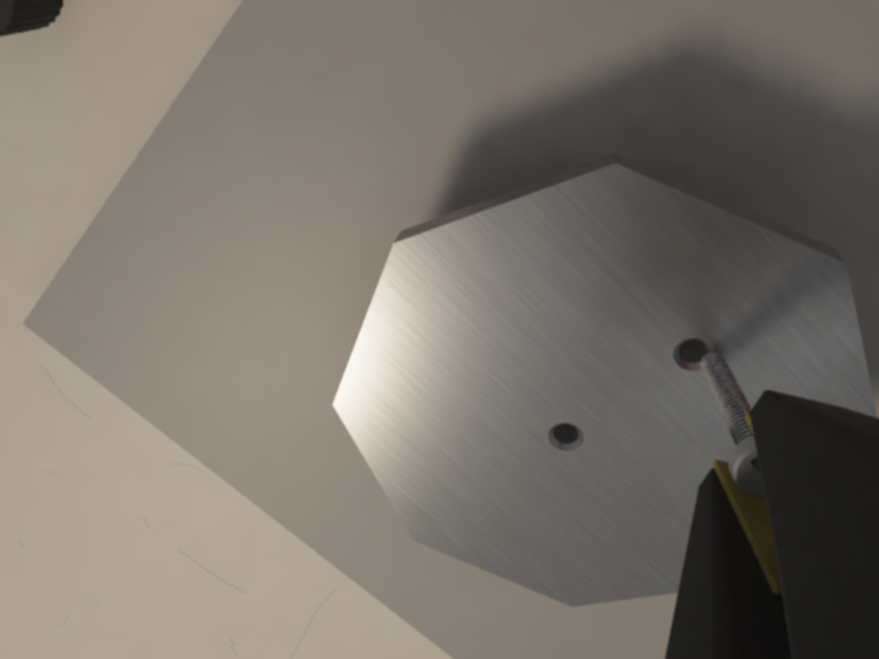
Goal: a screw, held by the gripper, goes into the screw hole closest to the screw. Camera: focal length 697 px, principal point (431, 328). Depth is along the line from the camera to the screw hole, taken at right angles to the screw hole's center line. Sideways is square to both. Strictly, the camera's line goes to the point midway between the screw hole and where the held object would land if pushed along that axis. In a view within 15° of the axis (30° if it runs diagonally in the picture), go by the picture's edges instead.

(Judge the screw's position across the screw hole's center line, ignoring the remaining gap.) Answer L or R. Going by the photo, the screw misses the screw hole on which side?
R
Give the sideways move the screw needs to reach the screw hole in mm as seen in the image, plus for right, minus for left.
-2.5 mm
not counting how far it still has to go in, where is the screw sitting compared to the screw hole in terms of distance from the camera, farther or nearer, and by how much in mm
farther, 2.1 mm
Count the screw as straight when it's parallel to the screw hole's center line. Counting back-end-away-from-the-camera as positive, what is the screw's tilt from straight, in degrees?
-7 degrees
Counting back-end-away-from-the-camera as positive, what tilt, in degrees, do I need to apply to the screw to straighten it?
7 degrees
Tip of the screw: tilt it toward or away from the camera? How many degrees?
Toward, 7°
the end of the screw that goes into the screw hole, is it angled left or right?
left
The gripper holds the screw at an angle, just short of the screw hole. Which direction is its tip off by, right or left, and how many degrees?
Left, 4 degrees
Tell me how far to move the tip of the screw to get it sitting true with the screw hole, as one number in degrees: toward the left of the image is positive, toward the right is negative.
-4°
